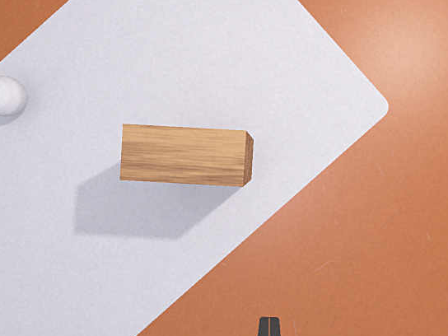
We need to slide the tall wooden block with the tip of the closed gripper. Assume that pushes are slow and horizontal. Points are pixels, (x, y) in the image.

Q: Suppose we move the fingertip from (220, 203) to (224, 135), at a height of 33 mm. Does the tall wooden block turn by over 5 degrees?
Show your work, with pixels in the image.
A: In the image, it goes mostly up.
The center of mass is at (198, 156).
The push's line passes right of the center of mass.
Pushing up, right of the center of mass, turns it counterclockwise.
Answer: Yes.
